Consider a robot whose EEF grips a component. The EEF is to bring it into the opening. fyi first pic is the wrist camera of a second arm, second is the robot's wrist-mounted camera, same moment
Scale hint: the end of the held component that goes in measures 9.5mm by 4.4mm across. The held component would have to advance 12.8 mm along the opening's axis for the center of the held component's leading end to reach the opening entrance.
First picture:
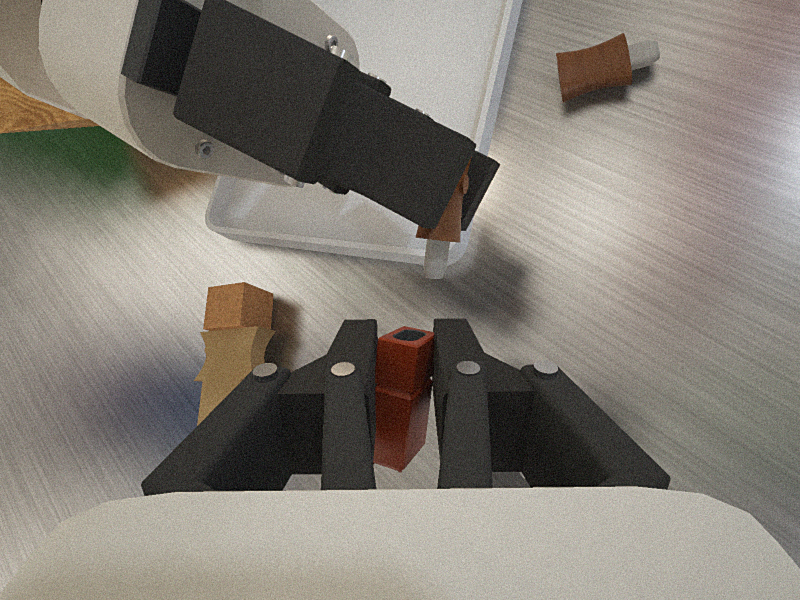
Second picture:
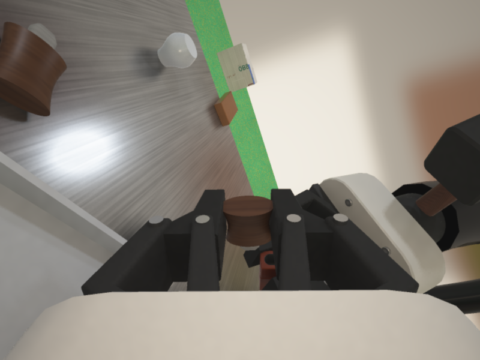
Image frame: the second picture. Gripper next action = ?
Move the component 12.9 mm to the right and 1.5 mm away from the viewer. Then slide it straight in.
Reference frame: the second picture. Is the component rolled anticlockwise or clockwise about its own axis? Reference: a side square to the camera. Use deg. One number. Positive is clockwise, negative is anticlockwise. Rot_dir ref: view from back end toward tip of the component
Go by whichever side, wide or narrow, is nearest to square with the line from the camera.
2.4
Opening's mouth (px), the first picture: x=409, y=334
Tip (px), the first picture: x=433, y=277
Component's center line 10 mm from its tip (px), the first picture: x=438, y=239
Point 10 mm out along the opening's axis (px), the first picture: x=414, y=293
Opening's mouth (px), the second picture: x=275, y=259
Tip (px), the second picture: x=249, y=247
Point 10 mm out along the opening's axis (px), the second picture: x=276, y=249
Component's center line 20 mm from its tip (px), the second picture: x=248, y=224
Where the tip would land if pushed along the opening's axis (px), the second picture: x=249, y=259
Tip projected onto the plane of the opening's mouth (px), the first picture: x=428, y=325
